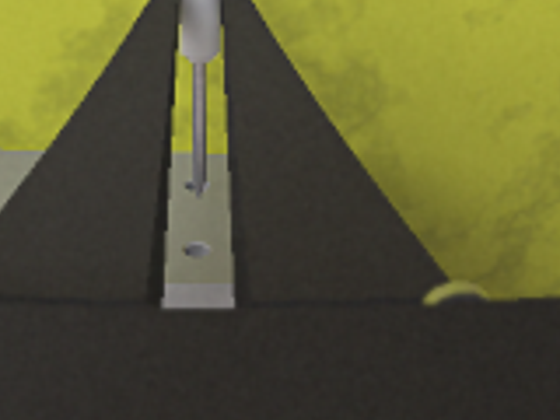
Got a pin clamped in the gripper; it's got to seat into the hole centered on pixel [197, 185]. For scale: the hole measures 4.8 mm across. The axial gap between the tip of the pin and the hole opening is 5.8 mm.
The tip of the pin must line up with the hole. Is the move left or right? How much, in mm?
0 mm

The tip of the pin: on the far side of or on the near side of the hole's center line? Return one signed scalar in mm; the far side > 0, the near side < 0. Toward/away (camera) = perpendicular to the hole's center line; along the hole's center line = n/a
-17

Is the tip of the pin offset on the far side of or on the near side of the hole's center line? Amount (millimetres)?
near side, 17 mm
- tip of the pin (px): (199, 199)
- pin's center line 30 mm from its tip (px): (200, 60)
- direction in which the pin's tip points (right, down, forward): [-0.01, 0.96, 0.28]
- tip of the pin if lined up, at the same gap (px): (197, 161)
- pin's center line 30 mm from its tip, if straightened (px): (199, 60)
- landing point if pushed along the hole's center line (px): (198, 223)
